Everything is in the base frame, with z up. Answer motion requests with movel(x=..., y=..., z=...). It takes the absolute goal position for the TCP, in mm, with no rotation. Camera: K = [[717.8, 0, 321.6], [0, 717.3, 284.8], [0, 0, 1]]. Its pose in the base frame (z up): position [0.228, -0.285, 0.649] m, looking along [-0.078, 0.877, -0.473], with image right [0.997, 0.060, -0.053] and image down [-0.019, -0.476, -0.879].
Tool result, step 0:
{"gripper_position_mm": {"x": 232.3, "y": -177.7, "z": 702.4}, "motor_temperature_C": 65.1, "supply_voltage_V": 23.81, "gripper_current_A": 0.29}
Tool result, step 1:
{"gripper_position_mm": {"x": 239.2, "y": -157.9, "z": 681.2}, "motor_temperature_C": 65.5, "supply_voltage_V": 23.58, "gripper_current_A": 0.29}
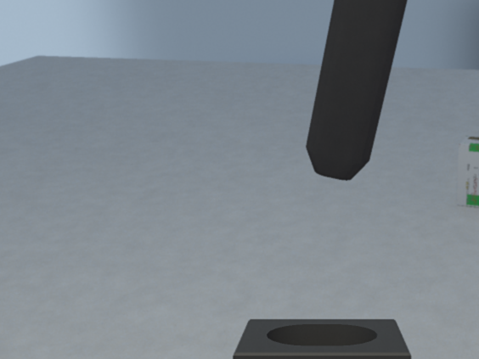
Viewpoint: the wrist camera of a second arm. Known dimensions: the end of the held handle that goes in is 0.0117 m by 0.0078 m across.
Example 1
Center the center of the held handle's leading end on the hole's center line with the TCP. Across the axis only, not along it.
movel(x=237.9, y=-166.7, z=684.1)

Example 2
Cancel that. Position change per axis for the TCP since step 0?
{"x": 6.9, "y": 19.8, "z": -21.2}
